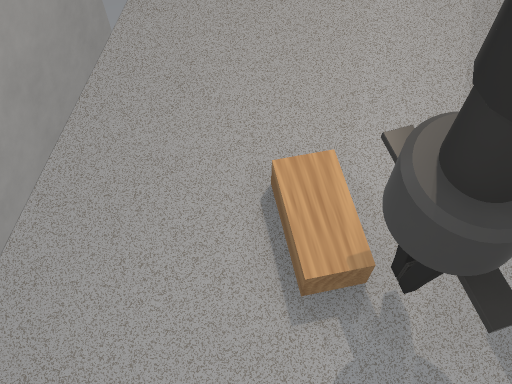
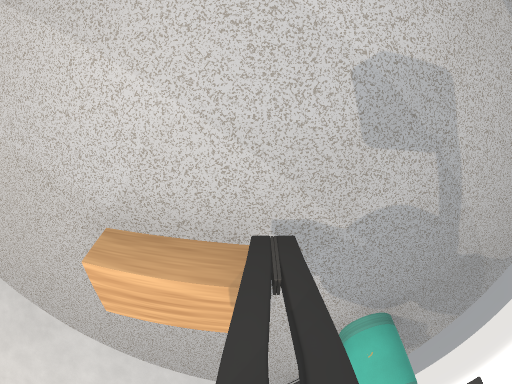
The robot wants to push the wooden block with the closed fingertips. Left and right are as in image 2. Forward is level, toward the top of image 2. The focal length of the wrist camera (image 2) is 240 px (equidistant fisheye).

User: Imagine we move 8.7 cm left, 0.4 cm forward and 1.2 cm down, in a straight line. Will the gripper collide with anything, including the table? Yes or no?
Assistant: No

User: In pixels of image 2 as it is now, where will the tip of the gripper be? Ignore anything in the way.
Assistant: (126, 221)

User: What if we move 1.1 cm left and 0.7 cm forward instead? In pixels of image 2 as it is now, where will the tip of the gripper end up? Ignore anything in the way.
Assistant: (251, 232)

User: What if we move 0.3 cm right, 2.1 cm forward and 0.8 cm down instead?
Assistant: (278, 200)
